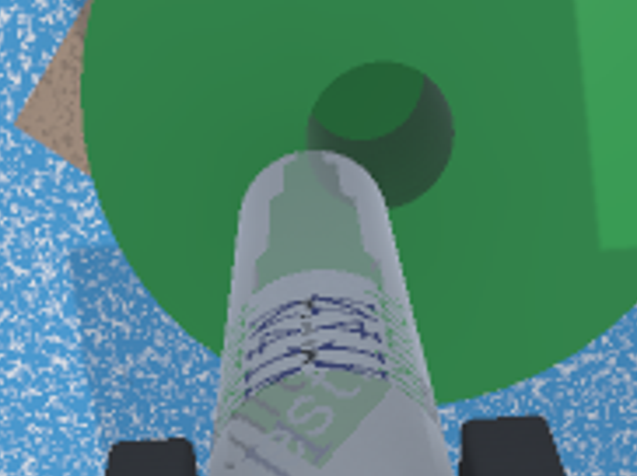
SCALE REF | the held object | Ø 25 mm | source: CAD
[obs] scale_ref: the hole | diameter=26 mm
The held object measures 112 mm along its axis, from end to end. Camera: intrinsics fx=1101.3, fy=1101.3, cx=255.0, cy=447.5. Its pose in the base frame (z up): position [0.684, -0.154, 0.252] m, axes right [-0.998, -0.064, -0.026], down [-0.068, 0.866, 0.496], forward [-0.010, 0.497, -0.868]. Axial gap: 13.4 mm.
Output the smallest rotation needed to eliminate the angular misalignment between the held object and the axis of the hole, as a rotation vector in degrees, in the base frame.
[0, 0, 0]
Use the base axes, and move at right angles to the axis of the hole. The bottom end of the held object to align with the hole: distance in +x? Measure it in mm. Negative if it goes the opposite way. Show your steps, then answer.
Move right ≈ 13.7 mm, along [-0.97, -0.26, 0.00]
Move away from the camera ≈ -8.4 mm, along [-0.26, 0.97, 0.00]
x: 13.7 × -0.97 + -8.4 × -0.26 = -11.1 mm
Final answer: -11.1
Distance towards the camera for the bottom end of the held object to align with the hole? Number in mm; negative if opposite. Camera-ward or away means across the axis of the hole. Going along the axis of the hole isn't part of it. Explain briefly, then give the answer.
Tip at (312, 222), hole at (379, 138)
Gap along the axis ≈ 13.4 mm
Pushed straight in, it lands at (311, 198)
Its miss has a component of 46.5 px away from the camera
Scale that way ≈ 5.54 px/mm
Offset = 46.5 / 5.54 = 8.4 mm
Final answer: 8.4
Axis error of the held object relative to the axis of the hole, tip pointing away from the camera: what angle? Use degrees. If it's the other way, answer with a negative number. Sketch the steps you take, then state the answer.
If it were straight, the held object would be seen about 18° from end-on
It's seen about 18° from end-on
Its rear end leans 18 - 18 = 0°
Final answer: 0
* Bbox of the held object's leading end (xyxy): [247, 156, 379, 284]
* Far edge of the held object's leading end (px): (324, 283)
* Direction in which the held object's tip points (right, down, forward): [0.03, -0.50, 0.87]
